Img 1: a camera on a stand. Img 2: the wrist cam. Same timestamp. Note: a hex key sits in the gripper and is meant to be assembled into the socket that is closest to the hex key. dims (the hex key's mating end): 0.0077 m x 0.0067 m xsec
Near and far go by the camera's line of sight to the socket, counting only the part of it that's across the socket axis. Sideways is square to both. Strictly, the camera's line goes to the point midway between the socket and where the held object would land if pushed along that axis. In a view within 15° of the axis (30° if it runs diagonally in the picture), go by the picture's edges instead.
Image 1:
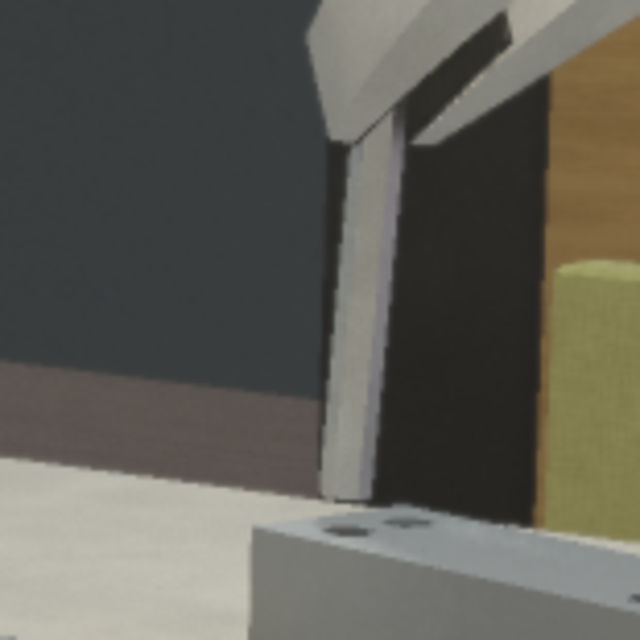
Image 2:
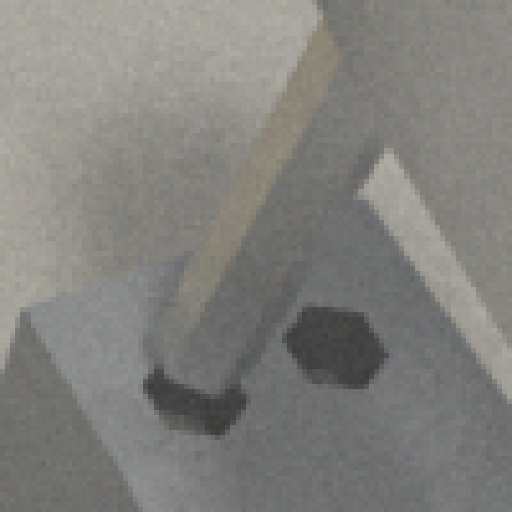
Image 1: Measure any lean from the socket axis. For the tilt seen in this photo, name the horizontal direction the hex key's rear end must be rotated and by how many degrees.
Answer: Left, 4°

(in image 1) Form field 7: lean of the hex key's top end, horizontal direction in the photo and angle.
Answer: Right, 4°

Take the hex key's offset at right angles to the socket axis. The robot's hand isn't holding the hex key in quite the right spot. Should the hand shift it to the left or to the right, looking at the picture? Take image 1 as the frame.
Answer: It should shift it to the right.

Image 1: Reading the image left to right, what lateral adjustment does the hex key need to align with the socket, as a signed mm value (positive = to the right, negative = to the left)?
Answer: +1 mm

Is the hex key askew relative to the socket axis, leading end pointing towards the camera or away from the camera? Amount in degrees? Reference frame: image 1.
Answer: 1 deg away

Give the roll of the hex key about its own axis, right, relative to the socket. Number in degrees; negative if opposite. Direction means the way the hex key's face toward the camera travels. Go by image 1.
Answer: -14
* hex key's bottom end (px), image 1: (344, 497)
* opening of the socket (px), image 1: (348, 531)
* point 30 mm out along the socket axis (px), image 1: (354, 332)
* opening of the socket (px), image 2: (195, 393)
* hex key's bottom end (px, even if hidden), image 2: (200, 355)
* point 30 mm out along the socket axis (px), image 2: (285, 178)
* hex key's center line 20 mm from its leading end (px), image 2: (275, 223)
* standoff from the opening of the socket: 5 mm
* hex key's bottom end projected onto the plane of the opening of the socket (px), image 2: (186, 388)
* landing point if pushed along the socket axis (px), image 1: (343, 531)

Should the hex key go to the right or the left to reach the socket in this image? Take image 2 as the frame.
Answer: The right
